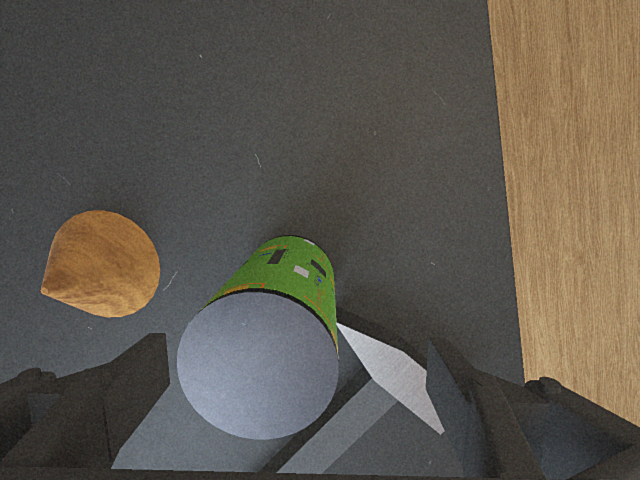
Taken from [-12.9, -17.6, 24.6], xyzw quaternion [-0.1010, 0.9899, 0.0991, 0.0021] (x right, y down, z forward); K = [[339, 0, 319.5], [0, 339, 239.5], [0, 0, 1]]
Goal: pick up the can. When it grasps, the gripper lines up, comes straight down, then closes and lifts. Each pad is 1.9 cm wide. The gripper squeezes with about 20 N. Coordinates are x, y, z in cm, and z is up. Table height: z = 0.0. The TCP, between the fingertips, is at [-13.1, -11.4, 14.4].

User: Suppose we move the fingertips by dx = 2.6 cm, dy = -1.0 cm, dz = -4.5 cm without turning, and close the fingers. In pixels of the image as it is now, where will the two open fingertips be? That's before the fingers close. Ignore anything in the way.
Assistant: [160, 276] and [348, 278]

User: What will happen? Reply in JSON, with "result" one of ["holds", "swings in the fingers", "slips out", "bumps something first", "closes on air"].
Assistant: {"result": "slips out"}
